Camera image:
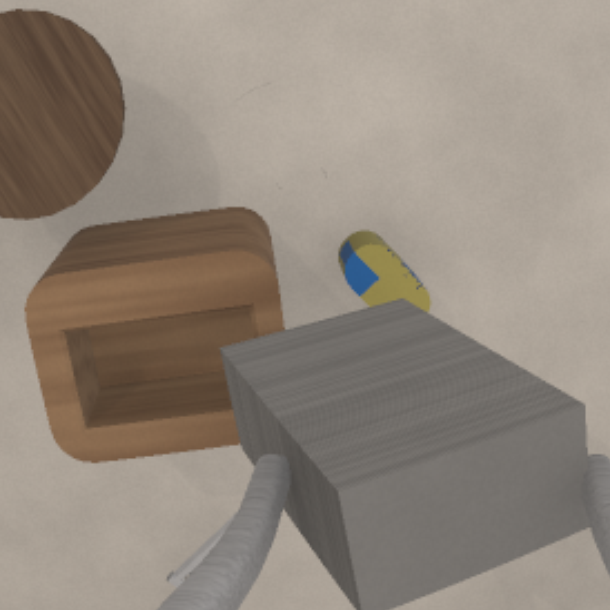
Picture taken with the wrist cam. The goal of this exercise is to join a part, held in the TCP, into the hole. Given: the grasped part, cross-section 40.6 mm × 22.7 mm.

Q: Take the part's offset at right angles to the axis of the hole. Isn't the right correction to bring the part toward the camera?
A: No
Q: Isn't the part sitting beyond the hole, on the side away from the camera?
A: No
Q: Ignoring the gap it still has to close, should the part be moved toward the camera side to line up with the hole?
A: No
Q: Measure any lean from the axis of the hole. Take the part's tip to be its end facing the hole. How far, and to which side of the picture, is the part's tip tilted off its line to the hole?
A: 15° to the left
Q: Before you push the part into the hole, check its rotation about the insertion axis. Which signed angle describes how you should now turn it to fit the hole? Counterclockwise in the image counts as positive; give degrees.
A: -3°
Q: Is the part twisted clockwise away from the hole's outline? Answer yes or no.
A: No
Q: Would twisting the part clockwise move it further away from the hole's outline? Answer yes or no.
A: No
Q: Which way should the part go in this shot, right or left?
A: It should go left.
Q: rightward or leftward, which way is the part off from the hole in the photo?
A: rightward
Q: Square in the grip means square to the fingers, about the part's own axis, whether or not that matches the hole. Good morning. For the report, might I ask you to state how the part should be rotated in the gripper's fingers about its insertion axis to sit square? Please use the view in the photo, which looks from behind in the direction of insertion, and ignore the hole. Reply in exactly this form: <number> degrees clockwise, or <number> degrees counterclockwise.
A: 7 degrees clockwise
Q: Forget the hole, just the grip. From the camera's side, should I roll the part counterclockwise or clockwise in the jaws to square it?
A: clockwise
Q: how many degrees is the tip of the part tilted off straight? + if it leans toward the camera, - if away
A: -2°
